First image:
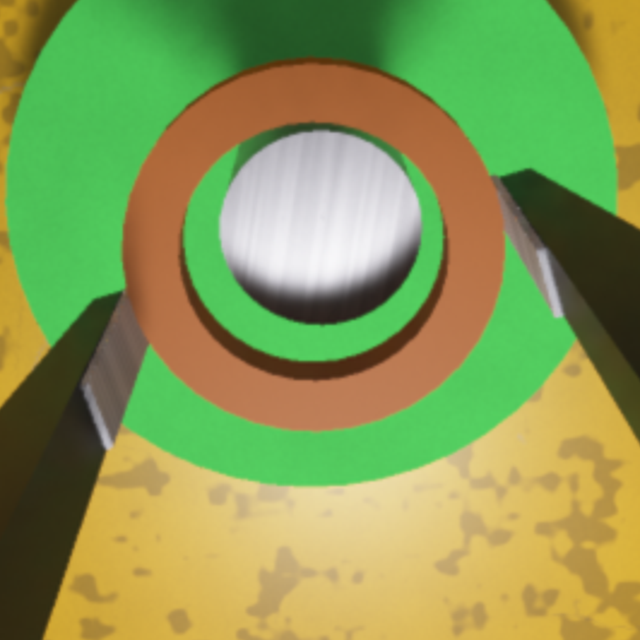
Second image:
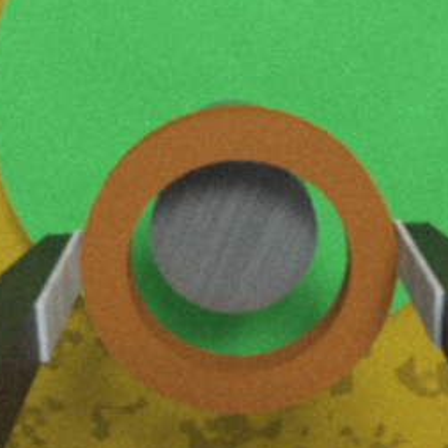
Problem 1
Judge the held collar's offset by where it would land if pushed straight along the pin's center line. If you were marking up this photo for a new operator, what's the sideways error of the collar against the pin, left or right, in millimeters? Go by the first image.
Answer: Left, 1 mm

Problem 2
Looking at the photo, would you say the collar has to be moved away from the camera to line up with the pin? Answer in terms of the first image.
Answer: Yes

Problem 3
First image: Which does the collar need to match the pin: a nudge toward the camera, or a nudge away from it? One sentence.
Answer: It needs a nudge away from the camera.

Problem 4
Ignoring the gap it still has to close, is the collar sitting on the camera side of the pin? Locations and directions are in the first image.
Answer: Yes
